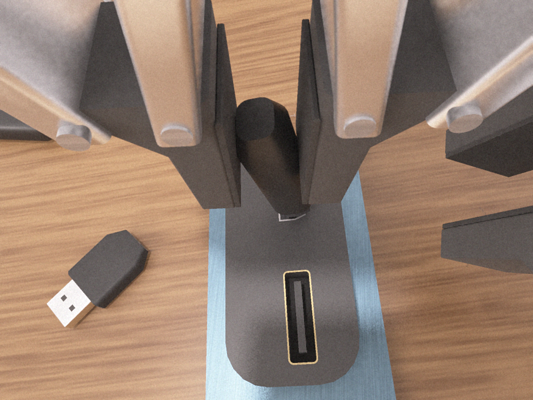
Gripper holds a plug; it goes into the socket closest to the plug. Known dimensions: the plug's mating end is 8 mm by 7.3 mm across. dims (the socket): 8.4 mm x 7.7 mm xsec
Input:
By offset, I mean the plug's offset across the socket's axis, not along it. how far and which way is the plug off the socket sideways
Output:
2.3 mm right

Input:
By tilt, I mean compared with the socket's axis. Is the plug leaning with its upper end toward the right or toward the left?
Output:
Its upper end is leaning toward the left.

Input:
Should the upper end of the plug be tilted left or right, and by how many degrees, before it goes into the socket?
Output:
Right, 7.0 degrees

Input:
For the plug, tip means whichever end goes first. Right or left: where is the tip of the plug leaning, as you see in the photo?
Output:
right

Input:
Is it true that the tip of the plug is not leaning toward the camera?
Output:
Yes

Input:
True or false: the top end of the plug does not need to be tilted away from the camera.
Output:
False

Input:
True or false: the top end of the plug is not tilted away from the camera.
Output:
True
